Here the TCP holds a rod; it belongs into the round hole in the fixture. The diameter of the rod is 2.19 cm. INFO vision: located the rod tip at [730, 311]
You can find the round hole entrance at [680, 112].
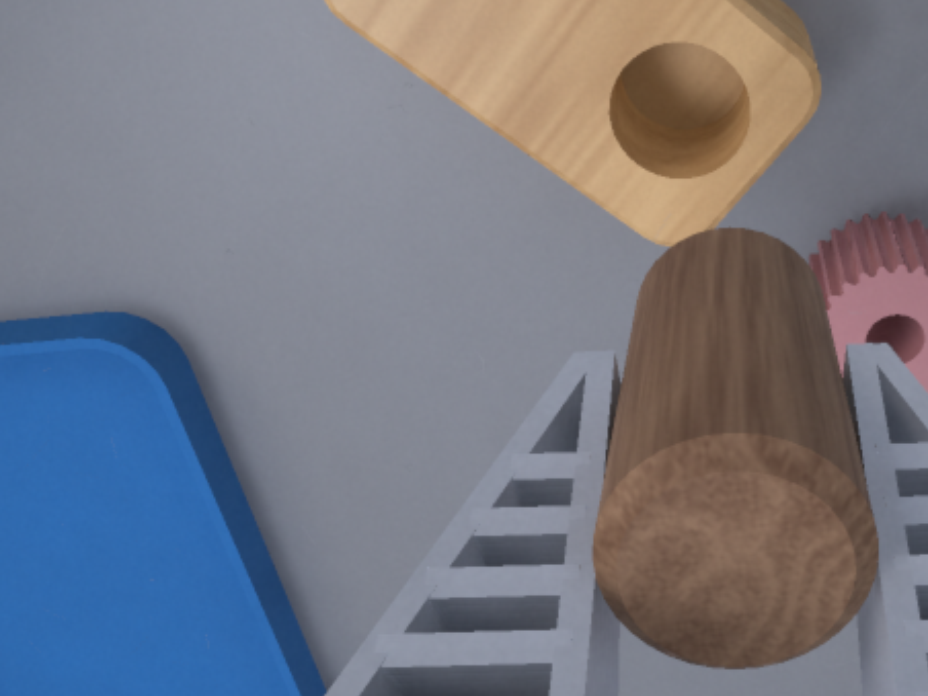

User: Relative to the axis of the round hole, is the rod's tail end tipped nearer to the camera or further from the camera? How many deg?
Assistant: nearer, 6°
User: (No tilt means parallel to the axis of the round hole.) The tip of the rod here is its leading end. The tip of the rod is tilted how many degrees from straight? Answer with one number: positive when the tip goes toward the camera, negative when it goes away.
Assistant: -6°
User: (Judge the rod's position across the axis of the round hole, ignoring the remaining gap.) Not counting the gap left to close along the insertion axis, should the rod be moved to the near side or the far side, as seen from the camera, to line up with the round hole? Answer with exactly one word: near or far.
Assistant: near
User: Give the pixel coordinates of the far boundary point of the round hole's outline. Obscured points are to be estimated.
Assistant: [679, 178]
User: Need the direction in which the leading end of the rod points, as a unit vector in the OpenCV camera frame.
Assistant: [-0.01, -0.42, 0.91]
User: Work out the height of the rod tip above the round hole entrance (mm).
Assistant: 60 mm
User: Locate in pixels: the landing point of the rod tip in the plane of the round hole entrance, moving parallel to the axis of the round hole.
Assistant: [725, 133]
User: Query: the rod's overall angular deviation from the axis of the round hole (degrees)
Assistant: 6°
